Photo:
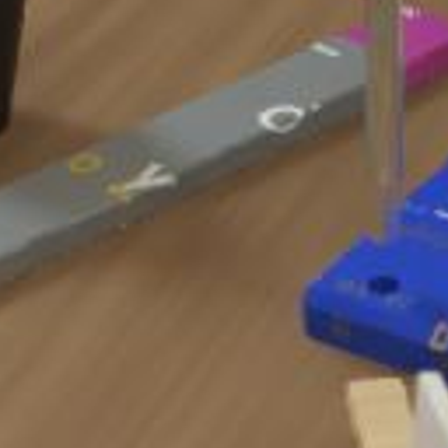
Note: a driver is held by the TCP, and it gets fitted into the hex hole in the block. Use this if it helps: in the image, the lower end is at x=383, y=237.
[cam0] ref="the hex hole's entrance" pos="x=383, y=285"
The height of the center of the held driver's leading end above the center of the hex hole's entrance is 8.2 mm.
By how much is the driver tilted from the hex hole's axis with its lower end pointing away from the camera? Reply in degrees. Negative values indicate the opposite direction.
0
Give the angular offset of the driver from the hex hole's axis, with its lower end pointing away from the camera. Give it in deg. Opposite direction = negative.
0
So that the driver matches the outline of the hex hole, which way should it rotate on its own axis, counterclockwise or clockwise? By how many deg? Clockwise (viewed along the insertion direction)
Hard to tell from this view: probably between 33 degrees clockwise and 11 degrees counterclockwise. A closer look or another angle would help.
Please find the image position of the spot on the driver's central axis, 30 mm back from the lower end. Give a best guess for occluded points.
x=384, y=47
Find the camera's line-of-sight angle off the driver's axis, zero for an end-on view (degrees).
58 degrees
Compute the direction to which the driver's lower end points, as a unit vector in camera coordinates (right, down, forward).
[0.11, 0.82, 0.57]
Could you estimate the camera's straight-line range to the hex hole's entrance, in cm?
28.6 cm
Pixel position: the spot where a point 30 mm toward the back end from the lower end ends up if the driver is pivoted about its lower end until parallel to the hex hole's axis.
x=384, y=47
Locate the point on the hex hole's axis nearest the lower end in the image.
x=383, y=237
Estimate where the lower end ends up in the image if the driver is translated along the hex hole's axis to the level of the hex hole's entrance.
x=383, y=285
